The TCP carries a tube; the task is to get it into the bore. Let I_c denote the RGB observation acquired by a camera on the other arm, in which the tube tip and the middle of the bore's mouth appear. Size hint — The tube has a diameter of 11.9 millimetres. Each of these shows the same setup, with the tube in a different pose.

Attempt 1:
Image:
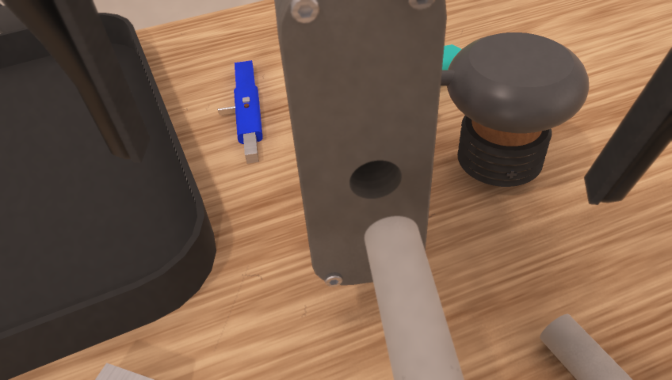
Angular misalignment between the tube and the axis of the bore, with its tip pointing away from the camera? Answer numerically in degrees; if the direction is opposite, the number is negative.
0

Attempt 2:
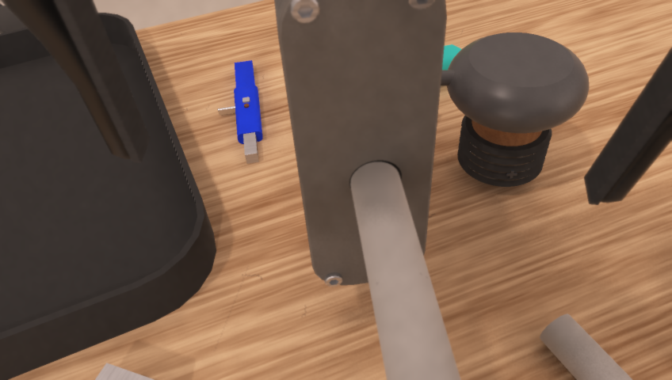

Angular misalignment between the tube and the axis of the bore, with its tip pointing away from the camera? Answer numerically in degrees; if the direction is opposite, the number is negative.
+5

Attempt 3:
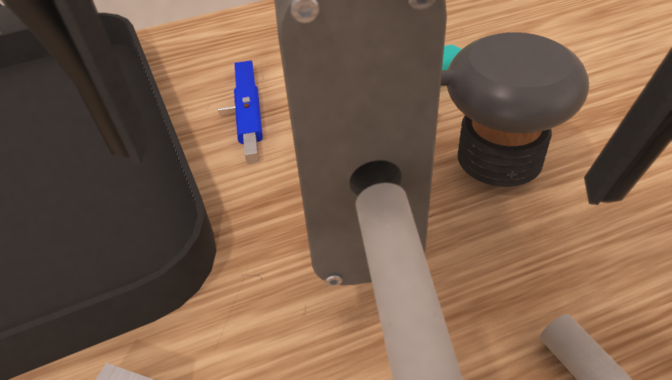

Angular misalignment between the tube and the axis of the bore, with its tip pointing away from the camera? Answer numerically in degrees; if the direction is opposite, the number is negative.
0

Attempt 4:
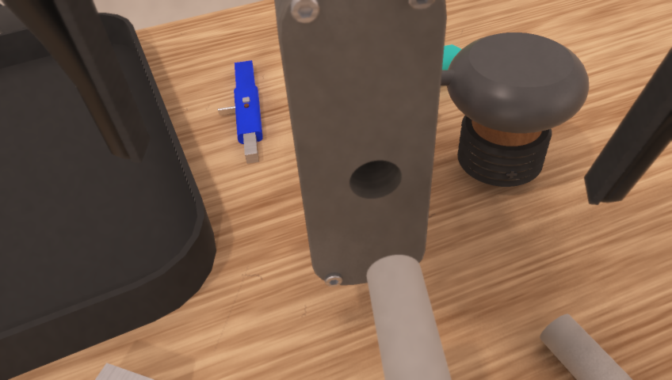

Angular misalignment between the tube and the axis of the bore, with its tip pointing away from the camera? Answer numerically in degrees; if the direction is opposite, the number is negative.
+3

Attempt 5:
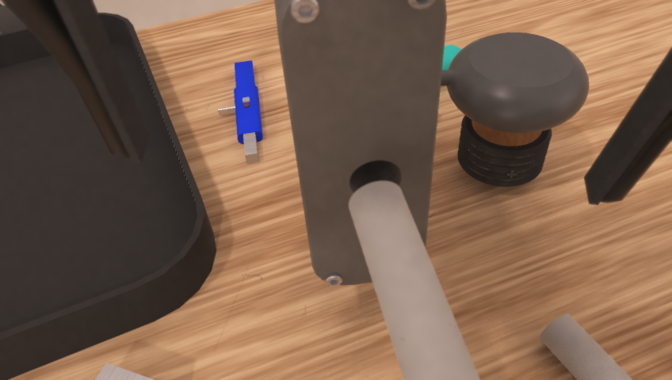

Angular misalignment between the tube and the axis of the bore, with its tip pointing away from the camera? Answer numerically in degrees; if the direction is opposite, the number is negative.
-4

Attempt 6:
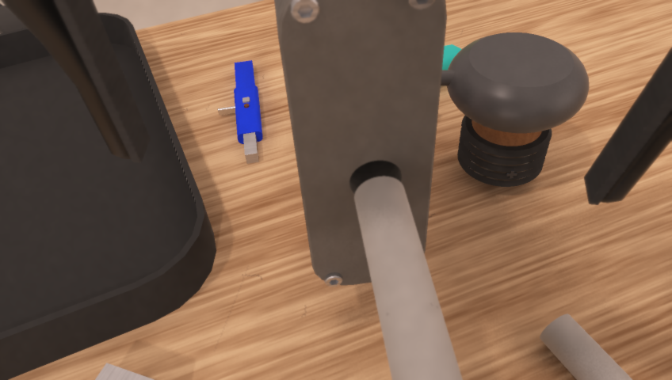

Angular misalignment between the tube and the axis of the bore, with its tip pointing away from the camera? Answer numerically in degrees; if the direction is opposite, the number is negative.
0
